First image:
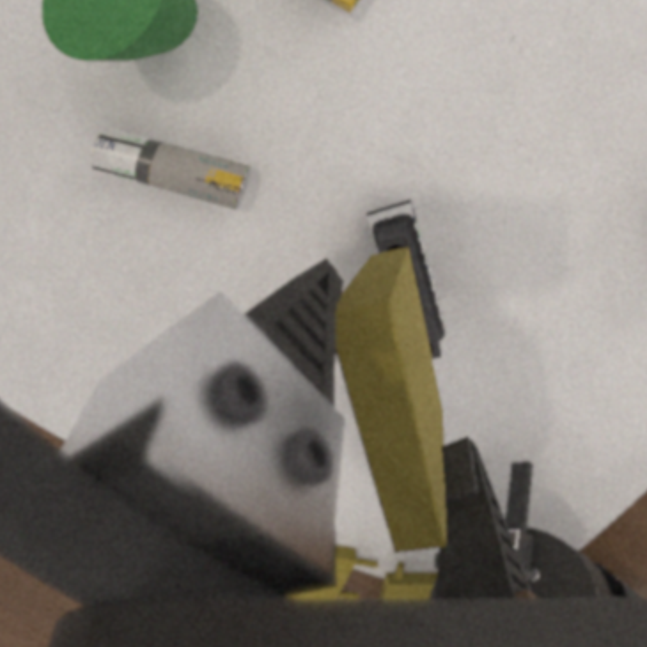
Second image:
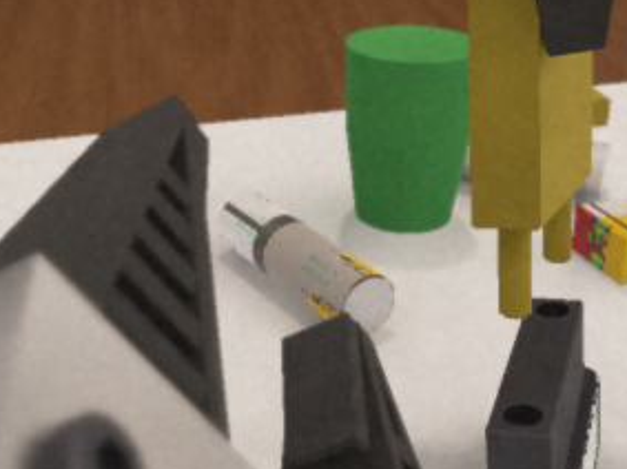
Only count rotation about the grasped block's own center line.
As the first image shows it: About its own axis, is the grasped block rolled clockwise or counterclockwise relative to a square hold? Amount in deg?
Clockwise, 20 degrees

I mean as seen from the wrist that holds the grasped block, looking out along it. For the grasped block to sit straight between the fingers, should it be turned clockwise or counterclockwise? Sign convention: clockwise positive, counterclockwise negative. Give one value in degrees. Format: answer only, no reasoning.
-20

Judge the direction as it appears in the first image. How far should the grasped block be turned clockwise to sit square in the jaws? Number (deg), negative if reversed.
-20

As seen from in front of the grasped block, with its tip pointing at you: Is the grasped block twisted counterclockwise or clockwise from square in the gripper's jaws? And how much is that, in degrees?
Counterclockwise, 20 degrees
